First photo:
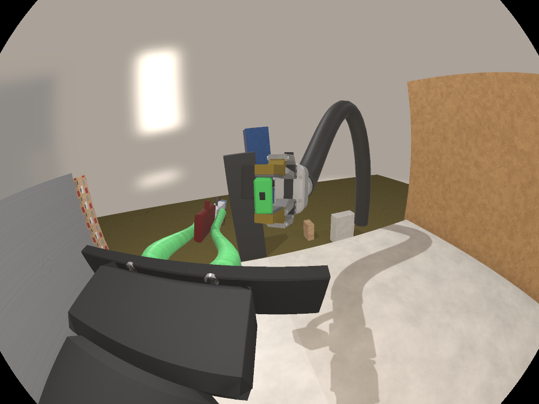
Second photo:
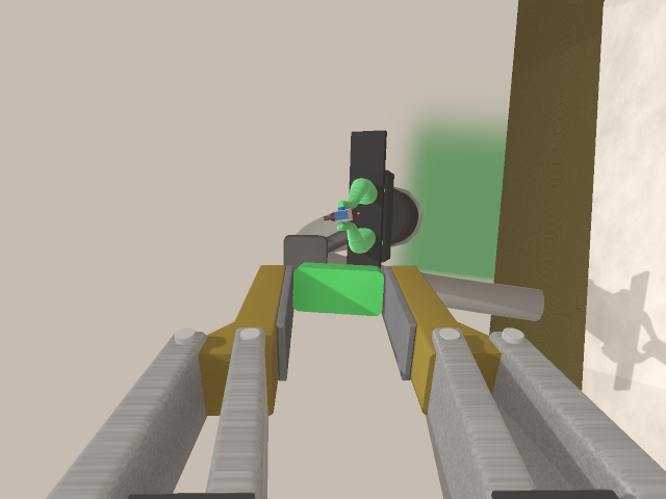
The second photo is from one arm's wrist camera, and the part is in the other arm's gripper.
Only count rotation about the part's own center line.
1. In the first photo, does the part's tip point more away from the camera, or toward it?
away
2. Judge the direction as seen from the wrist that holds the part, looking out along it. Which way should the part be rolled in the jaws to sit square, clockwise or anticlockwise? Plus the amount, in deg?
10 deg anticlockwise
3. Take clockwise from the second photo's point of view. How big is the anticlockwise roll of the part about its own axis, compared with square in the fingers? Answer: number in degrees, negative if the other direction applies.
+10
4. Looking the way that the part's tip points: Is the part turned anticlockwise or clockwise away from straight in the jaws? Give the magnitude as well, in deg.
10 deg clockwise
